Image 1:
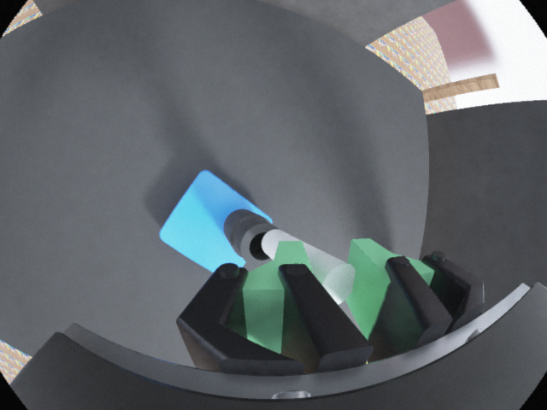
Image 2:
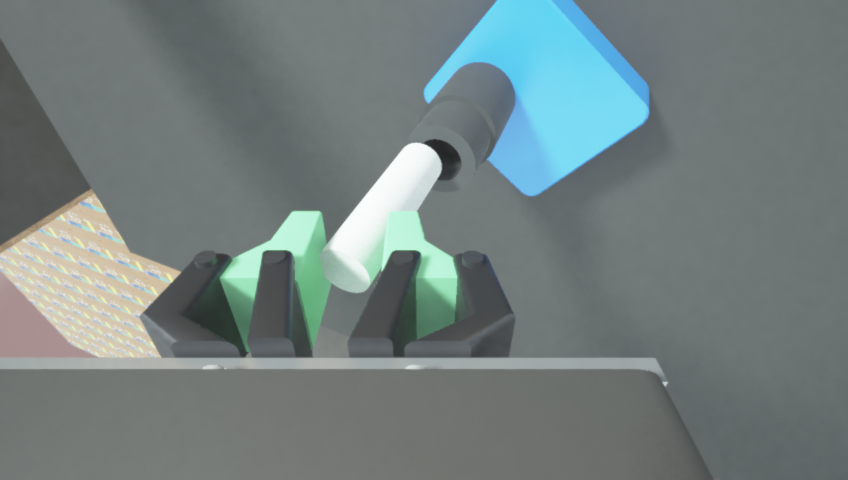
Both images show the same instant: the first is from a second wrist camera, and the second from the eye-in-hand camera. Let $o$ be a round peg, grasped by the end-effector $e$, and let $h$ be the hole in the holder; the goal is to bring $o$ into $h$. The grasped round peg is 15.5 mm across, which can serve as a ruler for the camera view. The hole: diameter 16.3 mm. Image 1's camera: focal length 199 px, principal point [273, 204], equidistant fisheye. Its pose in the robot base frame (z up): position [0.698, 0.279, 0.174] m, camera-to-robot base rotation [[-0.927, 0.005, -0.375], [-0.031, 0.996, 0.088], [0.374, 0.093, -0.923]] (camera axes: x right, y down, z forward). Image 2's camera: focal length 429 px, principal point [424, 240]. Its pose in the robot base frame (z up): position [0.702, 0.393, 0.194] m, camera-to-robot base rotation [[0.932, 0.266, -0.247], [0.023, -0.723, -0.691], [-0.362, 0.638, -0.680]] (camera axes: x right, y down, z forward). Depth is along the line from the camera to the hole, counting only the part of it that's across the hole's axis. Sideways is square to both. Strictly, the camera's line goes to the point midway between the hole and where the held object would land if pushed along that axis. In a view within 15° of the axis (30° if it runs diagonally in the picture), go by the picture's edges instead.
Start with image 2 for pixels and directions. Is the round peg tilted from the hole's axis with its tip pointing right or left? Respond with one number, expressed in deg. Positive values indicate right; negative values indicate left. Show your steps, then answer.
Tip at [420, 163]
50 mm back along its center line: [352, 258]
If it were straight, that would be at [352, 258]
The difference has a component of 0.0 px right
At about 3.73 px/mm, that's 0.0 / 3.73 = 0.0 mm
Its rear end leans asin(0.0 / 50) = 0° that way
So: 0
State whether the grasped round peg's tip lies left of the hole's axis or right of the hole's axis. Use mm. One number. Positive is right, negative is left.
-4.6
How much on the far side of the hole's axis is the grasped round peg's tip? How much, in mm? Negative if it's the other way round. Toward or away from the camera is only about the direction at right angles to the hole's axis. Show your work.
Image 2: tip at [420, 163], hole at [438, 160]
Image 1: tip at [274, 242], hole at [263, 246]
Let g be the gap along the axis, d the offset away from image 2's camera, and s the offset to the right in image 2
s ≈ -4.6 mm
In image 2 it looks 4.2 mm out along the axis: 0.6 g + 0.8 d + 0.02 s = 4.2
In image 1 it looks -5.7 mm across the axis (down is positive): -0.96 d + 0.27 s = -5.7
Solving: g = 1.0 mm, d = 4.6 mm
So: 4.6
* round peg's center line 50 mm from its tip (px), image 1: [330, 279]
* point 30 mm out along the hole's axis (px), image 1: [287, 266]
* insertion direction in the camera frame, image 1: [-0.37, -0.09, 0.92]
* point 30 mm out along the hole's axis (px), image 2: [404, 212]
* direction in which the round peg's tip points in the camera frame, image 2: [0.36, -0.64, 0.68]
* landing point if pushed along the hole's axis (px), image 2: [421, 161]
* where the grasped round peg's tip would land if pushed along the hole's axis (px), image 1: [274, 242]
